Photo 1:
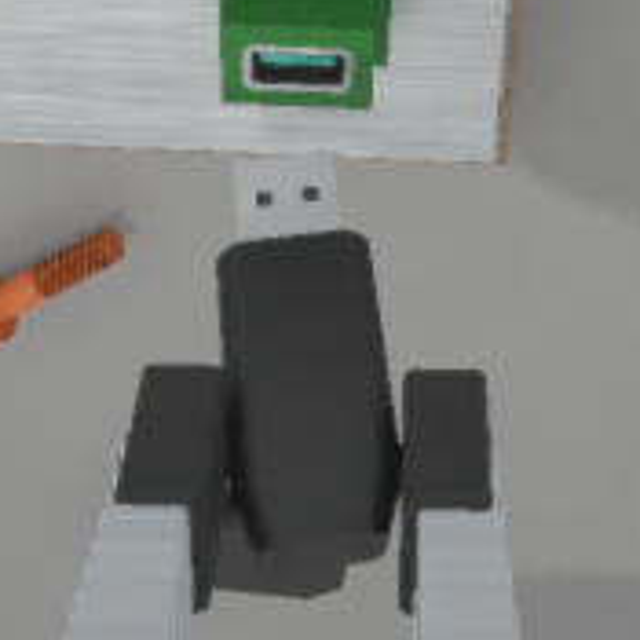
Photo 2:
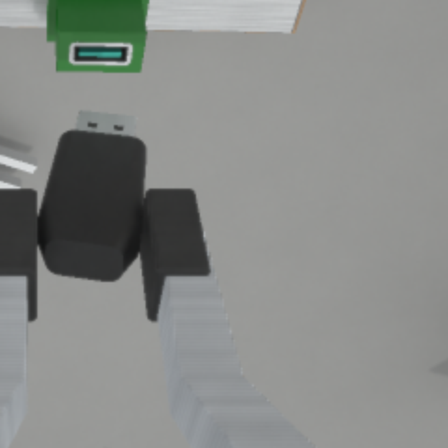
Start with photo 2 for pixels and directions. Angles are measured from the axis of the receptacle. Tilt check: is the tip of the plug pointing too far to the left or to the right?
right

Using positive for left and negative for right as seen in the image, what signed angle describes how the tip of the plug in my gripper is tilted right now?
-8°

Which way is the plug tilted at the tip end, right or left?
Right

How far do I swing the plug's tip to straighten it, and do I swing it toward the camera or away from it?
19°, toward the camera

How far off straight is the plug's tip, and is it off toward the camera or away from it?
19°, away from the camera

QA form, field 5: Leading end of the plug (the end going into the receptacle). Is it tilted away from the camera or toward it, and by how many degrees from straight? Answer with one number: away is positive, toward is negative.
19°
